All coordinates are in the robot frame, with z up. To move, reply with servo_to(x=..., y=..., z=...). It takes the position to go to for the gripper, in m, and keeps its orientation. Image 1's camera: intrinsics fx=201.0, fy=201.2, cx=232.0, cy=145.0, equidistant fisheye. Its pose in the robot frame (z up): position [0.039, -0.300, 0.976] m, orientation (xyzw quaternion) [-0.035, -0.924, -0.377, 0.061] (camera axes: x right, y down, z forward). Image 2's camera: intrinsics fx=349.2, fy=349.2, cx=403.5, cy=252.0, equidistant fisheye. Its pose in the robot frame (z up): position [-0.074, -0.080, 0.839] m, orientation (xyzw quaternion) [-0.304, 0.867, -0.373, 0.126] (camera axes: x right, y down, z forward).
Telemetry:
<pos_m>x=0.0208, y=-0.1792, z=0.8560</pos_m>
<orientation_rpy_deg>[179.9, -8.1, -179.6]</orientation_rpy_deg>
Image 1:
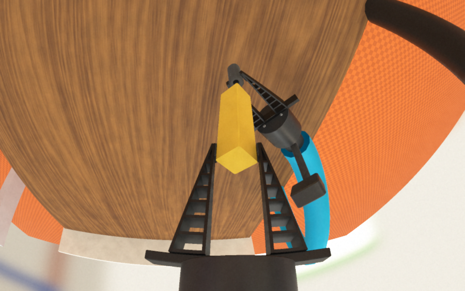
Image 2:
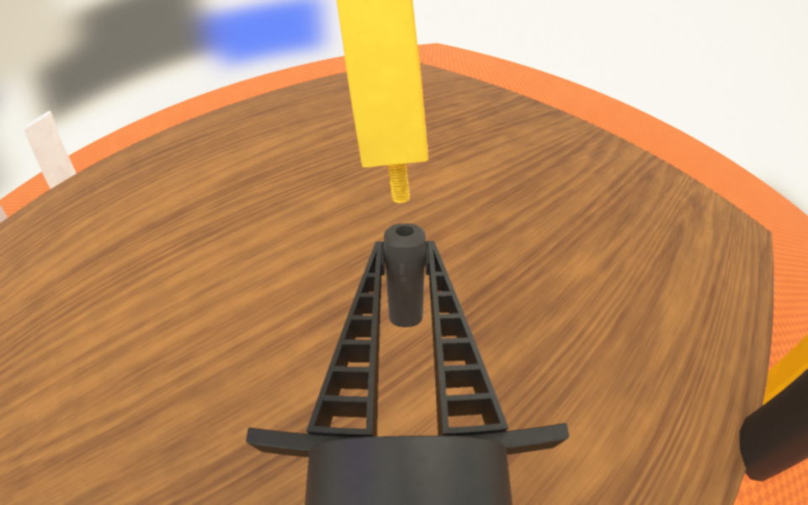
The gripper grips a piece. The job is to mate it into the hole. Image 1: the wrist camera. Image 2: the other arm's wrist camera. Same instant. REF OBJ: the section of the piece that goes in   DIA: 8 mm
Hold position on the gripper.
servo_to(x=0.0208, y=-0.1792, z=0.8560)

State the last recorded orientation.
[179.9, -8.1, -179.6]

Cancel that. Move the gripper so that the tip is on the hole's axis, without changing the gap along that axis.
servo_to(x=0.0186, y=-0.1787, z=0.8562)
